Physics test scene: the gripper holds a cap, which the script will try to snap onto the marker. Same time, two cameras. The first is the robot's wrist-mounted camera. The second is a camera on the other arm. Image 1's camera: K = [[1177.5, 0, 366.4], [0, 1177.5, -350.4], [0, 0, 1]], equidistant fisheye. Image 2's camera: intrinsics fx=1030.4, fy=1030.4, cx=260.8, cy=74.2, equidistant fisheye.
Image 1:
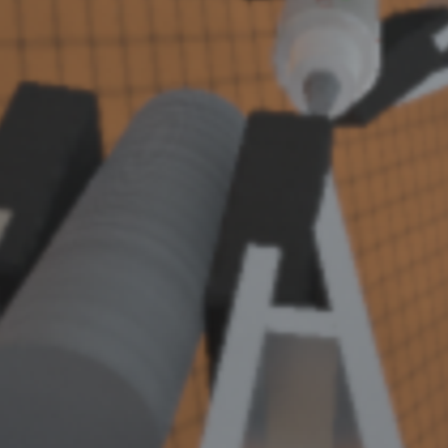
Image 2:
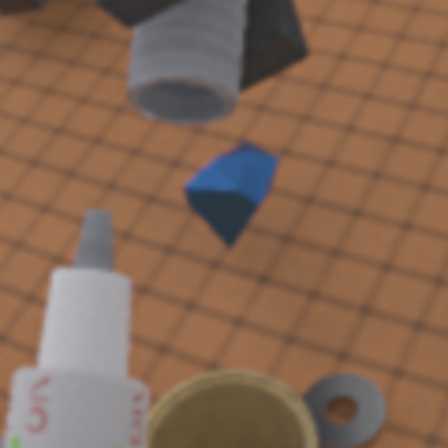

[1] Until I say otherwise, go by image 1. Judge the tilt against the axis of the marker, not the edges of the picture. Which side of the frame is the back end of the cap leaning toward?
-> Left
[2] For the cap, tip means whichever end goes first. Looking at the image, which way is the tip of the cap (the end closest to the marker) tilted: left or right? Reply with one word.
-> right
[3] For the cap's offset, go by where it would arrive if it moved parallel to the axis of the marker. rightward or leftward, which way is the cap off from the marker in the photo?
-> leftward
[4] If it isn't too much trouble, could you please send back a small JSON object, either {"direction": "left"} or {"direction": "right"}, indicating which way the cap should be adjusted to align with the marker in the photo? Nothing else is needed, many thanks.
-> {"direction": "right"}
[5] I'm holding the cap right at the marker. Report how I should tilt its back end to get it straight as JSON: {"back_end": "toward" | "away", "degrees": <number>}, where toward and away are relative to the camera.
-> {"back_end": "toward", "degrees": 2}
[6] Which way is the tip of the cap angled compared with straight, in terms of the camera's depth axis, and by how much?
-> Toward the camera, 2°
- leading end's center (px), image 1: (193, 149)
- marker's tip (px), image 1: (319, 107)
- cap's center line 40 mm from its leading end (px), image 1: (60, 422)
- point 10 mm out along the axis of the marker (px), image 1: (314, 144)
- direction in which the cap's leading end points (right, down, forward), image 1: [0.05, 0.01, 1.00]
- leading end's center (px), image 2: (181, 103)
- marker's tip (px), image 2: (99, 213)
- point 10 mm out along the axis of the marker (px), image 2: (112, 111)
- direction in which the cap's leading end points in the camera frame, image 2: [-0.06, 0.88, -0.47]
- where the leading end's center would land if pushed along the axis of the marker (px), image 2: (168, 243)
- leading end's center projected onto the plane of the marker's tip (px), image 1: (215, 92)
